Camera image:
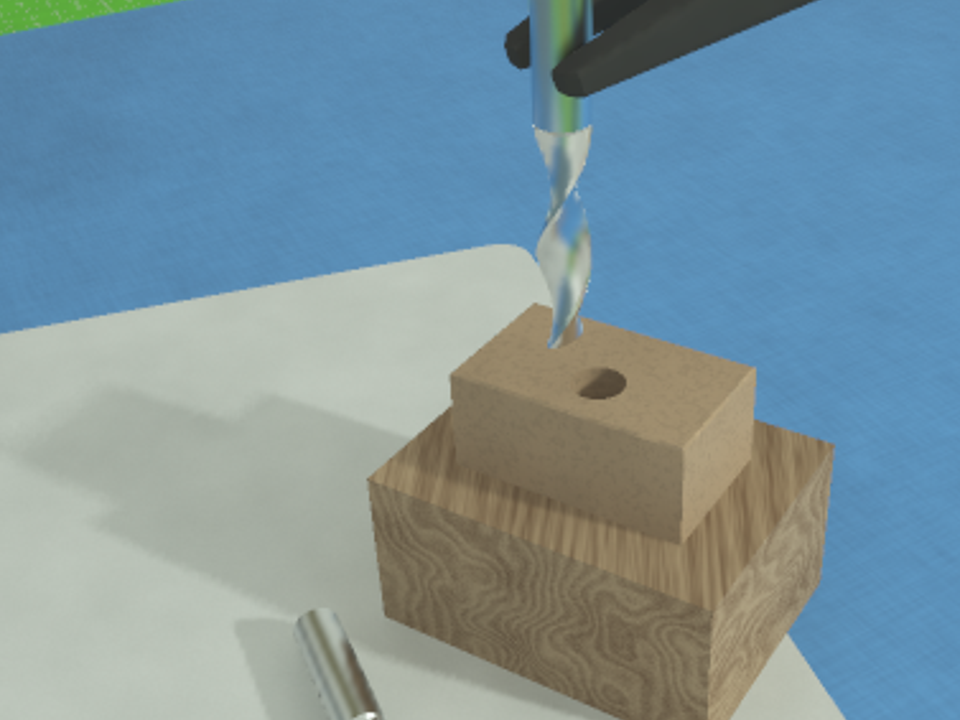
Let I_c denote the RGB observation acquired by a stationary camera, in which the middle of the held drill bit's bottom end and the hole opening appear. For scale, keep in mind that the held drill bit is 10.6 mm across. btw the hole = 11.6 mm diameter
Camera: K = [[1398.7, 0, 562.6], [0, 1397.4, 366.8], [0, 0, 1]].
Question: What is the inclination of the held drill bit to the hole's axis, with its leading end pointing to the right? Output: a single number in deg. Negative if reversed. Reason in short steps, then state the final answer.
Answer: Leading end at [565, 336]
50 mm back along its center line: [561, 94]
If it were straight, that would be at [559, 94]
The difference has a component of 2.0 px to the right
At about 5.73 px/mm, that's 2.0 / 5.73 = 0.3 mm
Its rear end leans asin(0.3 / 50) = 0° that way
Answer: 0
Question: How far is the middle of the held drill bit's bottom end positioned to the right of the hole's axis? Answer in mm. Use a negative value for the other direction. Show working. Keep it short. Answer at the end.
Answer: Leading end at [565, 336], hole at [598, 383]
Gap along the axis ≈ 14.6 mm
Pushed straight in, it lands at [567, 397]
Its miss has a component of 31.1 px to the left
Scale that way ≈ 4.96 px/mm
Offset = 31.1 / 4.96 = 6.3 mm
Answer: -6.3
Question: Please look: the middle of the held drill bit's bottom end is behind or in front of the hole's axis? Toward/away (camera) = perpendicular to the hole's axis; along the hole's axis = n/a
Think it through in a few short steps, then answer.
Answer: Leading end at [565, 336], hole at [598, 383]
Gap along the axis ≈ 14.6 mm
Pushed straight in, it lands at [567, 397]
Its miss has a component of 14.2 px toward the viewer
Scale that way ≈ 2.81 px/mm
Offset = 14.2 / 2.81 = 5.1 mm
Answer: in front
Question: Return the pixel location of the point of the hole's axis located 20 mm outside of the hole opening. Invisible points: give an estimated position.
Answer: [597, 298]
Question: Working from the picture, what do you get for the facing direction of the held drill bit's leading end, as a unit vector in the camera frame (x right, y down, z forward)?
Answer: [0.02, 0.83, 0.55]
